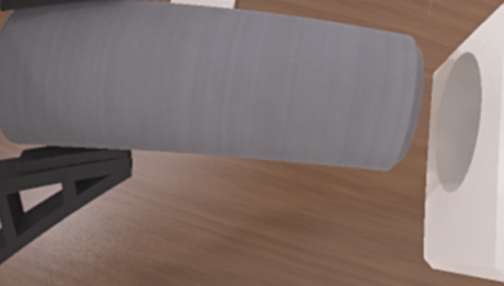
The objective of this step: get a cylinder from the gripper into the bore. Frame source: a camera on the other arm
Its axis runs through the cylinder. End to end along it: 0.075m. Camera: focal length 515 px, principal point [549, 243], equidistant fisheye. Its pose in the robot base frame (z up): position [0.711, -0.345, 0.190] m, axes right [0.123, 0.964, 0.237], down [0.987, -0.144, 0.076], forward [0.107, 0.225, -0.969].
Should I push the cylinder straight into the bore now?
Not yet. Tilt the cylinder's rear end 2 deg toward the bottom of the picture and 3 deg away from the viewer, pivoting on its leading end. Move the cylinder 2.1 mm toward the bottom of the picture and 4.6 mm toward the viewer. Then push it straight in.

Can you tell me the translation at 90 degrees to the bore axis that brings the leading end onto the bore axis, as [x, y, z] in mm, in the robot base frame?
[3.1, 0.5, 4.0]

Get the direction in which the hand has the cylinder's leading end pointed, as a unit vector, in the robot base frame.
[0.21, 0.93, -0.31]

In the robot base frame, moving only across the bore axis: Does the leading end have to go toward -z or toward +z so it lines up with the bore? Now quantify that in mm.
+z, 4.0 mm

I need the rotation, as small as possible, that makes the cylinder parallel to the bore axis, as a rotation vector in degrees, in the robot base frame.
[3, 0, 2]
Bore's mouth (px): [455, 121]
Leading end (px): [405, 104]
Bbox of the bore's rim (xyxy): [435, 51, 481, 192]
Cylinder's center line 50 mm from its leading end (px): [135, 75]
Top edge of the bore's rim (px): [466, 51]
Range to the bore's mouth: 9.4 cm
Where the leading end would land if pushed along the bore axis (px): [450, 109]
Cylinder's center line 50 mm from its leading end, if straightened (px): [137, 86]
